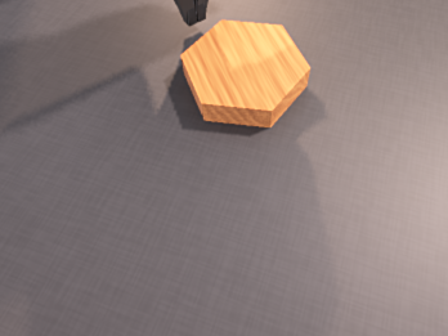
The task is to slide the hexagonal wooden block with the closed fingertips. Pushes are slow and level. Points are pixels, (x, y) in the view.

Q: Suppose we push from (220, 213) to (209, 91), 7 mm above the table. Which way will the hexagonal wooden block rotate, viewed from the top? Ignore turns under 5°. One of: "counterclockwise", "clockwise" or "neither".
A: clockwise
